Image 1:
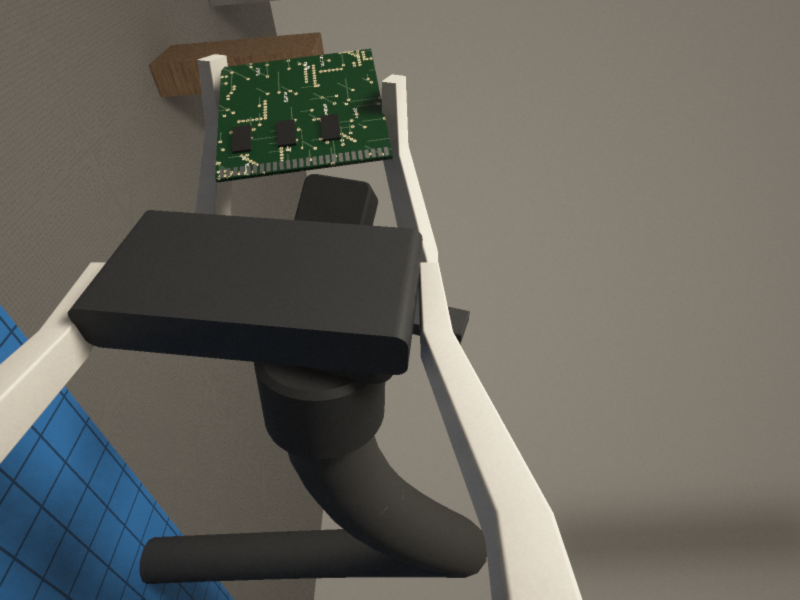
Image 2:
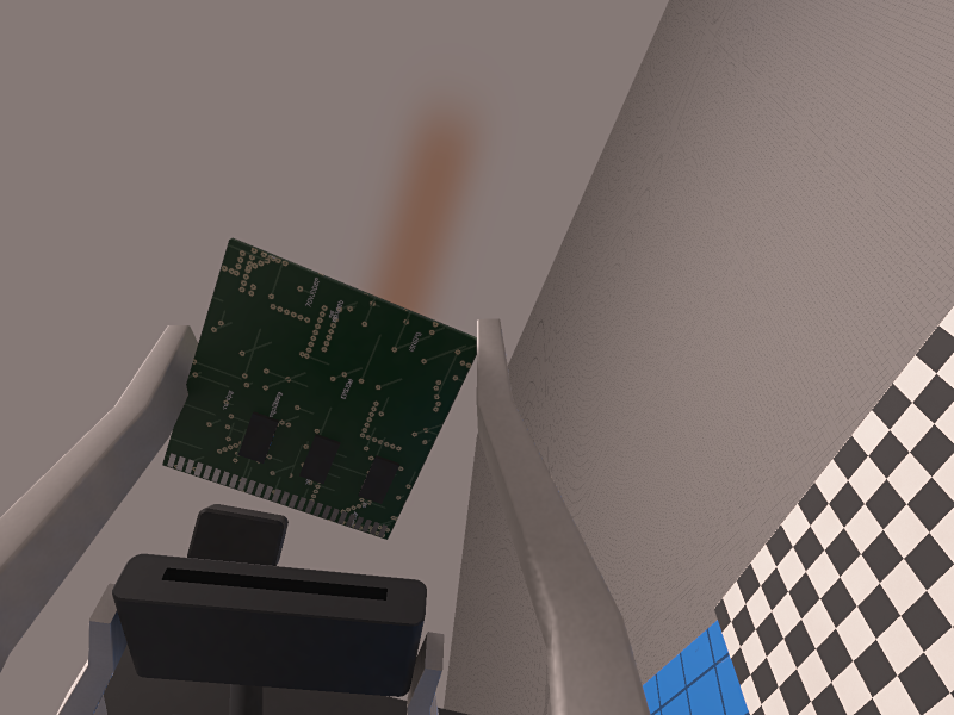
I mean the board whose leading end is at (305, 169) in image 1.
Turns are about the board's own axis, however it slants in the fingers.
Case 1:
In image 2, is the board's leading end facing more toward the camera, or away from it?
Away
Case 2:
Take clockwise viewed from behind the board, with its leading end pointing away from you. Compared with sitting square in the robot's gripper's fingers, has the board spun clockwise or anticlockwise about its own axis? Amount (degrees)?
Anticlockwise, 3 degrees
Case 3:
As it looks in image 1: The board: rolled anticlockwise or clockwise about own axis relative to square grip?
Clockwise
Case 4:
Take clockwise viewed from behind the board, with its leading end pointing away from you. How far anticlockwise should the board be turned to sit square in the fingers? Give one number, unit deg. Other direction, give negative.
-3
